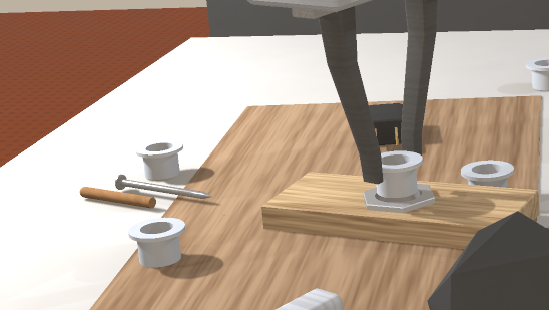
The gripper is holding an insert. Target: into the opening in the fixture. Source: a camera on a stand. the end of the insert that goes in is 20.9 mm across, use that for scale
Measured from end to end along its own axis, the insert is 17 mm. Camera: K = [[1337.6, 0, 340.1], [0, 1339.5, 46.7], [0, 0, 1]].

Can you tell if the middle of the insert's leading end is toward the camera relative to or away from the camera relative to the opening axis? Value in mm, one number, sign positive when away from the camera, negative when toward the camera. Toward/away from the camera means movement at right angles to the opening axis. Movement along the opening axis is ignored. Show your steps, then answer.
Lower end at (397, 190), opening at (398, 194)
Gap along the axis ≈ 2.3 mm
Pushed straight in, it lands at (397, 194)
Its miss has a component of 0.8 px toward the camera
Scale that way ≈ 0.66 px/mm
Offset = 0.8 / 0.66 = 1.2 mm
Answer: -1.2
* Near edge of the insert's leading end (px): (397, 197)
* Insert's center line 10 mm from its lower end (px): (395, 172)
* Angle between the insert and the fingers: 0°
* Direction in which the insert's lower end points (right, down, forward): [0.08, 0.97, 0.23]
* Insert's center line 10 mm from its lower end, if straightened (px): (395, 172)
